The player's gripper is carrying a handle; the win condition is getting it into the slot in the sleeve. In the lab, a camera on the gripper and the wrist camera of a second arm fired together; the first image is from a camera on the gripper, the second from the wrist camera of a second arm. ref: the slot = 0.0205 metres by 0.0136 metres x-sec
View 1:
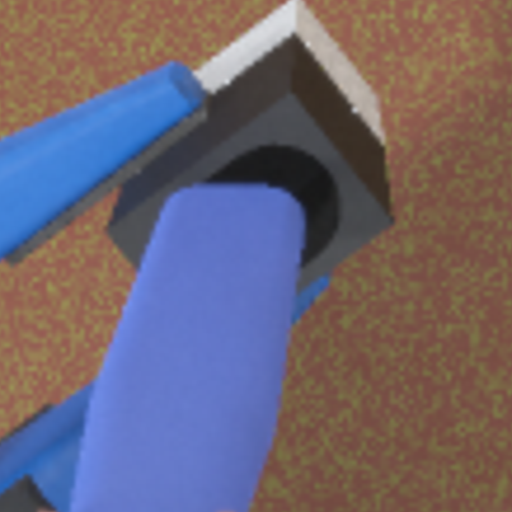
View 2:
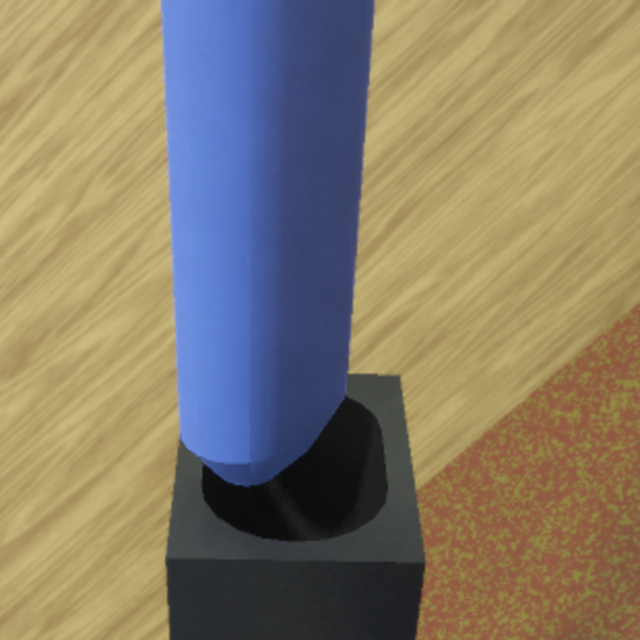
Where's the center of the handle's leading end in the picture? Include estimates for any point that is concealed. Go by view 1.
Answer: (235, 212)

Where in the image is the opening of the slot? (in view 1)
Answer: (249, 227)

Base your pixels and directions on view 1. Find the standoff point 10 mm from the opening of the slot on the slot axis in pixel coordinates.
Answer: (245, 254)

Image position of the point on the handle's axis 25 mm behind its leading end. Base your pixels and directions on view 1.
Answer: (215, 289)

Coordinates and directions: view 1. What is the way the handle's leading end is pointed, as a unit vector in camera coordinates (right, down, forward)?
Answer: [0.04, -0.23, 0.97]

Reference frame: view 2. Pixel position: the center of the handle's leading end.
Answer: (264, 452)

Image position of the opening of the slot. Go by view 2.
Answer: (294, 457)

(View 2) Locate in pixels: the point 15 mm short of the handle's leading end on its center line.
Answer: (267, 269)

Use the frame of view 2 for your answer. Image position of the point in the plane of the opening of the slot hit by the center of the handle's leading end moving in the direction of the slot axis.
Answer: (264, 456)

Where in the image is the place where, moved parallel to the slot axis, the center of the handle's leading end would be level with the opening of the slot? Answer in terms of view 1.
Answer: (235, 211)

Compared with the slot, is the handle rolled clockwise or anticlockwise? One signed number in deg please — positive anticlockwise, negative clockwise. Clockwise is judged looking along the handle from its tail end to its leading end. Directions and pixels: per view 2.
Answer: -37.5

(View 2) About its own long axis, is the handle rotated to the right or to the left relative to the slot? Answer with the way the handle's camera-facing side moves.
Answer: left

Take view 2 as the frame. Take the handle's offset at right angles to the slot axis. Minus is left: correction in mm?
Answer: 2.3 mm

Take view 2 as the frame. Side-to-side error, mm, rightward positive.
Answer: -2.3 mm

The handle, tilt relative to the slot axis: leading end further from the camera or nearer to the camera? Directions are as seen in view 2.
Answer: further

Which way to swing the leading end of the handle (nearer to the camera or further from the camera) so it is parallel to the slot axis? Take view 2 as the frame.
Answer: nearer
